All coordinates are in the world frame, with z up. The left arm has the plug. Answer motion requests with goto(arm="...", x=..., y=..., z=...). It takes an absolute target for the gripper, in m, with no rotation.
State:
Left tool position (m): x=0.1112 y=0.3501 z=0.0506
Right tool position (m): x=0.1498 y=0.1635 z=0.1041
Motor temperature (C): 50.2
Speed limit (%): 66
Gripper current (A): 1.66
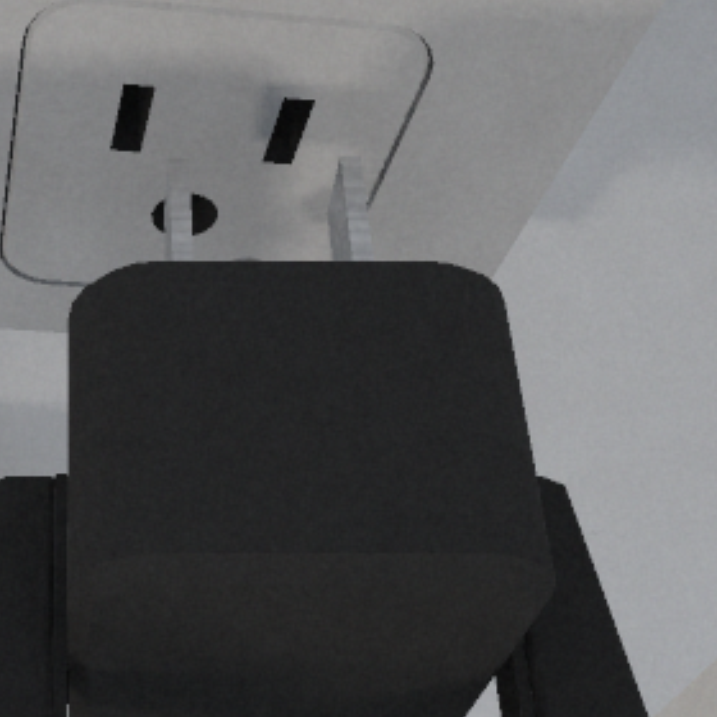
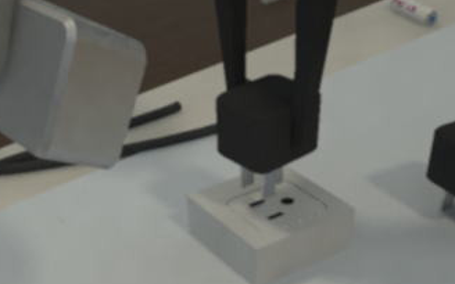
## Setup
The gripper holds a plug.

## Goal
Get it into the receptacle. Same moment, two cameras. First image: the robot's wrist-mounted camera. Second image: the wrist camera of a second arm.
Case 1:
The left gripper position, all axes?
x=0.1112 y=0.3501 z=0.0506

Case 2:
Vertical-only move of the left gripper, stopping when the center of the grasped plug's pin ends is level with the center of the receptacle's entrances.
goto(arm="left", x=0.1112, y=0.3501, z=0.0429)
